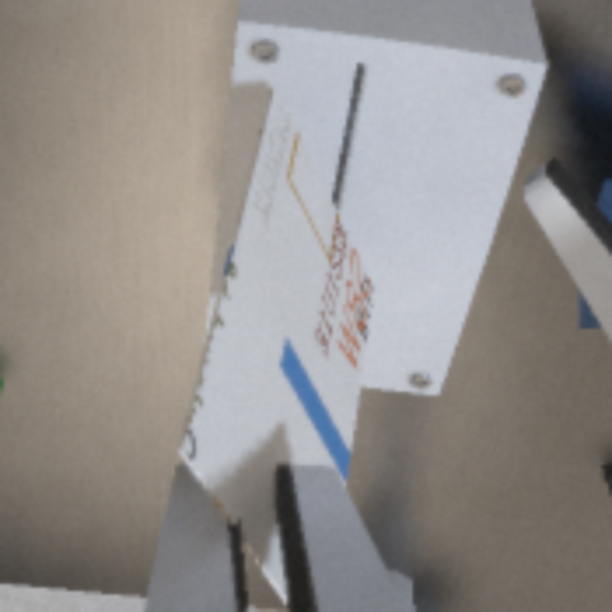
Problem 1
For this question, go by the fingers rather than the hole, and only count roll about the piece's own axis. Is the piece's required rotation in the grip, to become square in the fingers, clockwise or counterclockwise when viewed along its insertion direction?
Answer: Clockwise

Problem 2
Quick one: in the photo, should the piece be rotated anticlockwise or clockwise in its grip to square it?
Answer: It should be rotated clockwise in its grip.

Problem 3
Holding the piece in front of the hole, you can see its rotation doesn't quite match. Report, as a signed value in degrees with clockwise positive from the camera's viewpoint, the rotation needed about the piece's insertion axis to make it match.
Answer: +29 degrees

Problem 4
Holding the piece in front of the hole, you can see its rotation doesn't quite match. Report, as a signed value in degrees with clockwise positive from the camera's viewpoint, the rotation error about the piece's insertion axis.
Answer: -29 degrees

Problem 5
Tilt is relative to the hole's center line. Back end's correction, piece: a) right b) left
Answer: a

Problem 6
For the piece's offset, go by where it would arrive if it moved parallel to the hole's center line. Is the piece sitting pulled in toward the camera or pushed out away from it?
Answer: Pushed out away from the camera, 1.4 mm.

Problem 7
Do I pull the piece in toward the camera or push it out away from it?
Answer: Pull it in toward the camera, 1.4 mm.

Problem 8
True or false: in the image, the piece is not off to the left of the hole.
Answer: False
